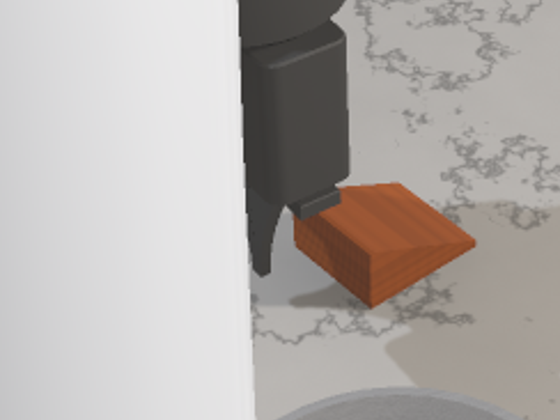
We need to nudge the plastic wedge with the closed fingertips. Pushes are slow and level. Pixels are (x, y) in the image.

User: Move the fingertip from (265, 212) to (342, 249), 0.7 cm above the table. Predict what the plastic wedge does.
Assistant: It slides, and turns counterclockwise by about 25° (seen from above).
